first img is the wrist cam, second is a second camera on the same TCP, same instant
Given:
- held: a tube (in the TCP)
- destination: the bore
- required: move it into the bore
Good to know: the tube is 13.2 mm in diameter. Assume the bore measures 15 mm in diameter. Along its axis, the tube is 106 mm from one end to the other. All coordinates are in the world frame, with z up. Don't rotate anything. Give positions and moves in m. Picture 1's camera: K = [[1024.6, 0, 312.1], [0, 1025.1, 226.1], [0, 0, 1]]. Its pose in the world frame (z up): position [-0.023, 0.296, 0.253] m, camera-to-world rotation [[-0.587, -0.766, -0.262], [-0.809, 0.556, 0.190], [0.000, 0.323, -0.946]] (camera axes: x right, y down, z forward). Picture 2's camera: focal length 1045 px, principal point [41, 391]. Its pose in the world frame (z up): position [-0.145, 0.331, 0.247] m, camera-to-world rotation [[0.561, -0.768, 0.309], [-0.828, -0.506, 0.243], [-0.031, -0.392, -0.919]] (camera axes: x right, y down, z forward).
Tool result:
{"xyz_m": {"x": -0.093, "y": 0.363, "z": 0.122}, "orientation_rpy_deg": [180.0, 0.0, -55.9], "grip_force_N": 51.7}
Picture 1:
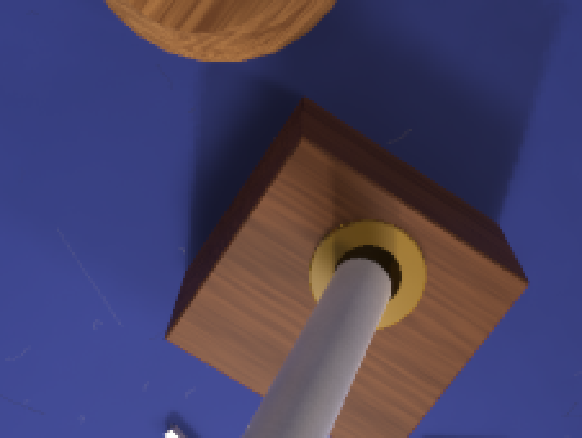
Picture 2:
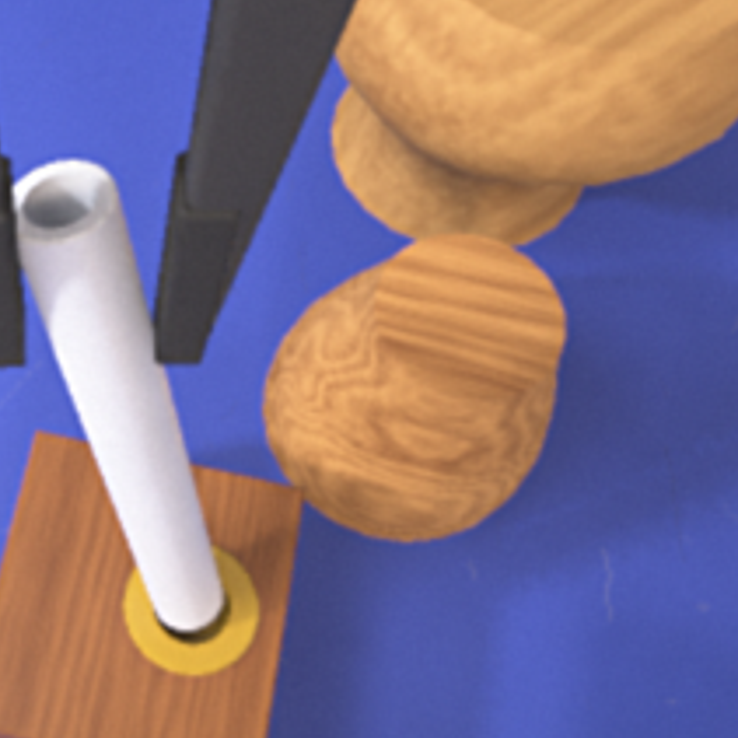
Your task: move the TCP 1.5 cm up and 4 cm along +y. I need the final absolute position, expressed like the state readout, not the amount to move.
{"x": -0.093, "y": 0.403, "z": 0.137}
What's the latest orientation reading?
[180.0, 0.0, -55.9]
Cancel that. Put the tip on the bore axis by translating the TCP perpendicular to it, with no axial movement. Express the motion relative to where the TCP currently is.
{"x": 0.000, "y": -0.001, "z": 0.000}
